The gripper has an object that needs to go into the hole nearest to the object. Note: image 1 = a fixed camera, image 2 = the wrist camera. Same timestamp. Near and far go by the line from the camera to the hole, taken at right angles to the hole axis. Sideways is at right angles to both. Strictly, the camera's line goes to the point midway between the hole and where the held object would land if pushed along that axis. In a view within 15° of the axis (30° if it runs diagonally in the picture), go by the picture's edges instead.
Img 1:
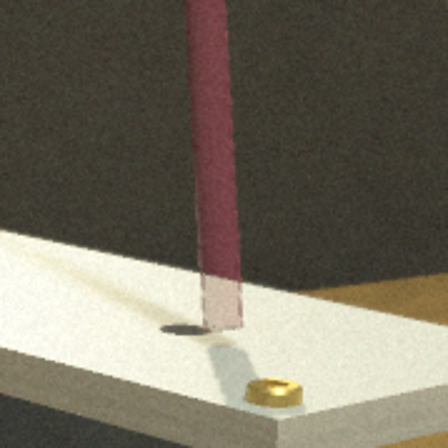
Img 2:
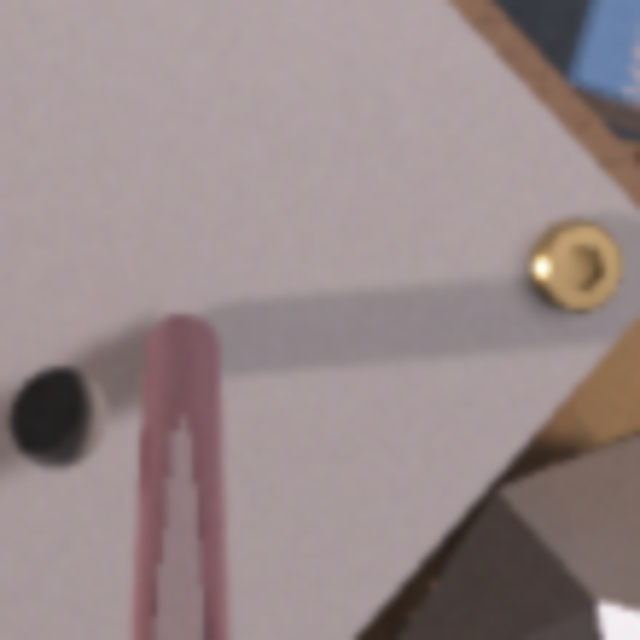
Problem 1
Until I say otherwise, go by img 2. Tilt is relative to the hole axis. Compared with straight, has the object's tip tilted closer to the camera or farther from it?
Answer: Farther from the camera.
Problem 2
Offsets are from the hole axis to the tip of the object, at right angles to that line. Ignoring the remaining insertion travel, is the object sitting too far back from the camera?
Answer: Yes.
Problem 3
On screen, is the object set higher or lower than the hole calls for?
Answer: higher
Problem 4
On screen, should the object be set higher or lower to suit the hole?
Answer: lower
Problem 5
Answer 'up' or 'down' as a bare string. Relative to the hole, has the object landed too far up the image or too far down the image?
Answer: up
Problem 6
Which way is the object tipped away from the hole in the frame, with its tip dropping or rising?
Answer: rising
